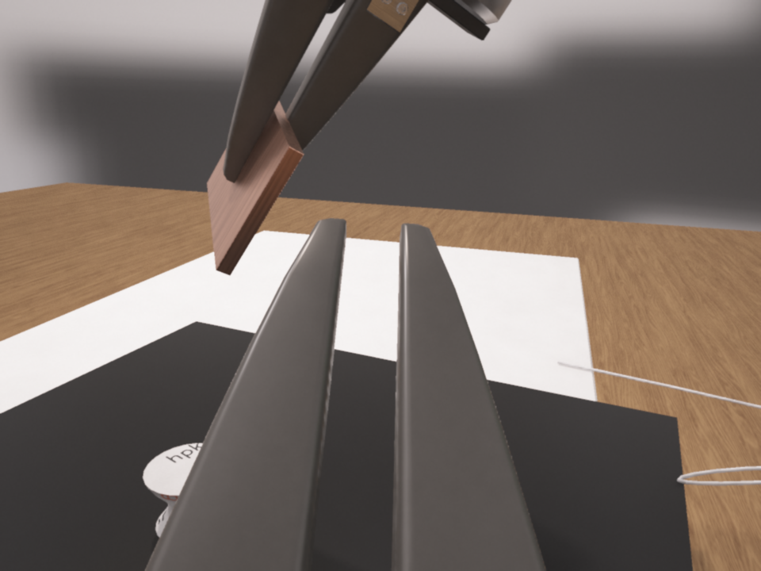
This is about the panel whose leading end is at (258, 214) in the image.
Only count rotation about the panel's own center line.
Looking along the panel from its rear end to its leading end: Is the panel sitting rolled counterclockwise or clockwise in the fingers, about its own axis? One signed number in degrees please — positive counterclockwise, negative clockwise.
1
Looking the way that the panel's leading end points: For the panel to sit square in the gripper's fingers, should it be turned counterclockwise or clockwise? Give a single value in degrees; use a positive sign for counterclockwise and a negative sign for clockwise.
-1
